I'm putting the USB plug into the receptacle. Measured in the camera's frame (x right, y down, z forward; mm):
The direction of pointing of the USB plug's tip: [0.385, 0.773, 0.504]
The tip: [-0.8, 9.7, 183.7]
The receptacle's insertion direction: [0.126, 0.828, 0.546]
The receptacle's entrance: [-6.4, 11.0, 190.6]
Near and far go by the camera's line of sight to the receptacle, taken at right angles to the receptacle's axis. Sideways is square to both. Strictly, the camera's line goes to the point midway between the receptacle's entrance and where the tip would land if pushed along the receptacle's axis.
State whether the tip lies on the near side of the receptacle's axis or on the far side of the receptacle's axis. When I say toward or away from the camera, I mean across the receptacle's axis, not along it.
Near side
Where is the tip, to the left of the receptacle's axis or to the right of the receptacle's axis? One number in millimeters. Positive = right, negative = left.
5.5
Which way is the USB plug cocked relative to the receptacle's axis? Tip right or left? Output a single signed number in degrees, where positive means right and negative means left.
15.3
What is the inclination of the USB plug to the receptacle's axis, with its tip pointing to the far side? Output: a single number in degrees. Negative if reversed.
-2.1
